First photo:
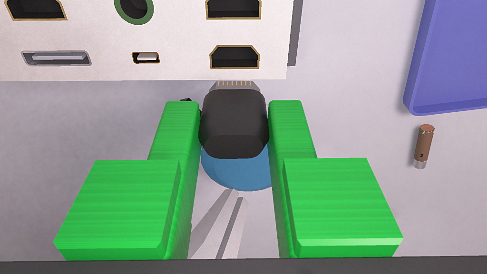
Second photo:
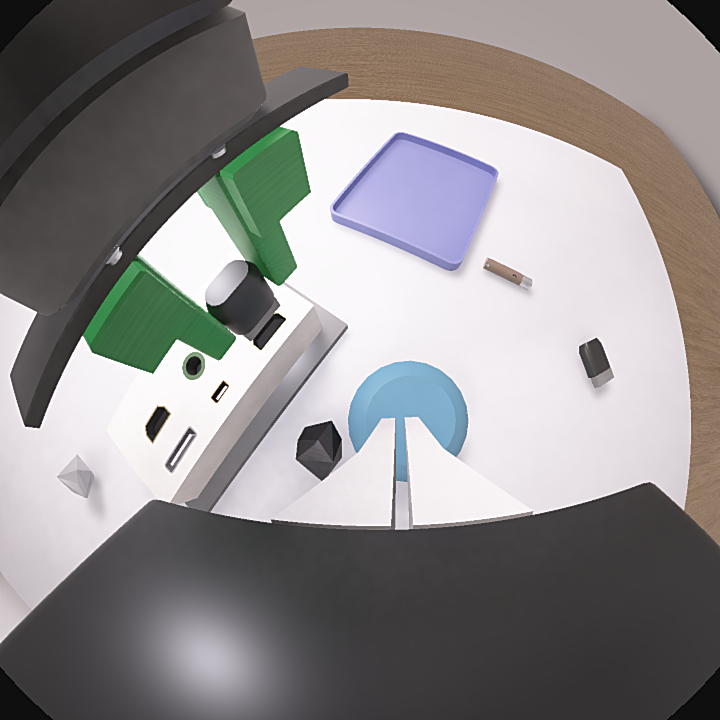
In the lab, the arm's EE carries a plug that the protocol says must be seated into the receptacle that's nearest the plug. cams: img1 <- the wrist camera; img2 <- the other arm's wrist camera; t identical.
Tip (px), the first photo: (234, 91)
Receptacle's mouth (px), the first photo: (234, 57)
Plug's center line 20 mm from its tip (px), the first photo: (234, 116)
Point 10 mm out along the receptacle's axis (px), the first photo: (234, 66)
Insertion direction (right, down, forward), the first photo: [-0.01, -0.64, 0.76]
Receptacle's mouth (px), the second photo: (267, 329)
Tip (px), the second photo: (258, 318)
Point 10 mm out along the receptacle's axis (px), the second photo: (261, 323)
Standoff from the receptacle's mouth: 2.54 cm
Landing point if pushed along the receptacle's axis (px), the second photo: (273, 333)
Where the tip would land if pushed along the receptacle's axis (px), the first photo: (235, 65)

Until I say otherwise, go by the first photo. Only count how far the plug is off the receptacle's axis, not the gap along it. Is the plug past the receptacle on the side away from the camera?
Yes

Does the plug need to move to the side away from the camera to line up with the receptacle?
No

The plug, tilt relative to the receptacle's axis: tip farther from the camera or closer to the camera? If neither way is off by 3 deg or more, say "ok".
ok
